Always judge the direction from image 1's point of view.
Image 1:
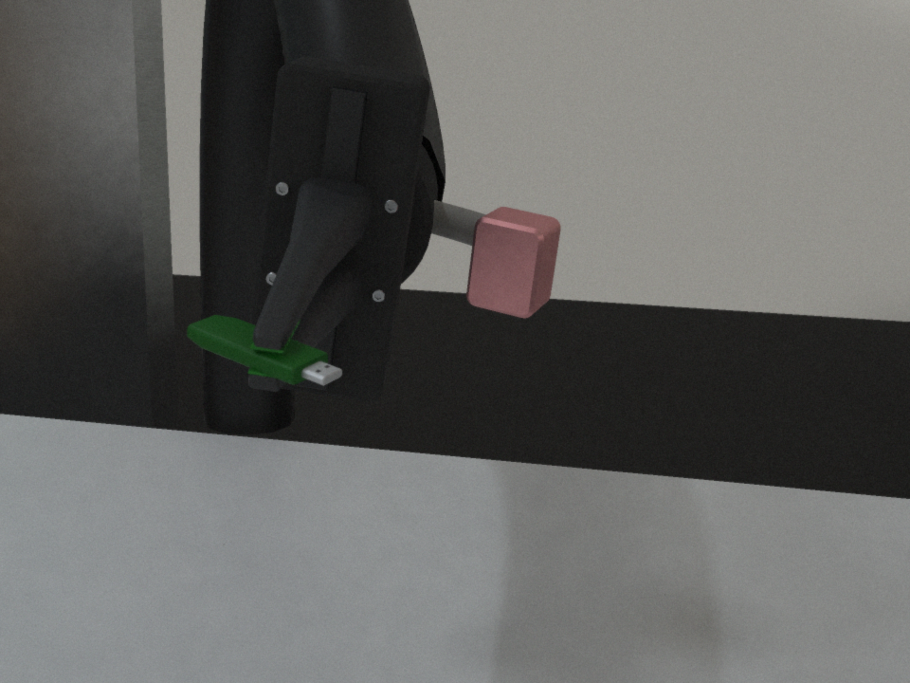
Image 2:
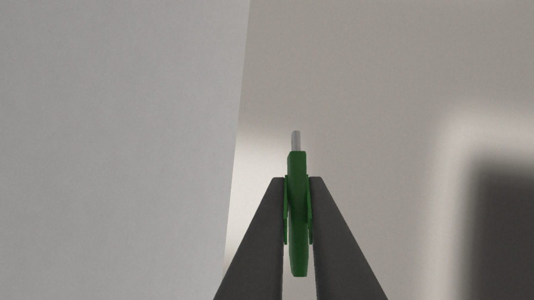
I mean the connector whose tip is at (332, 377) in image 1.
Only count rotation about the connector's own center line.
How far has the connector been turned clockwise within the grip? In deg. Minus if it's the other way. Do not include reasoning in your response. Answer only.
-5
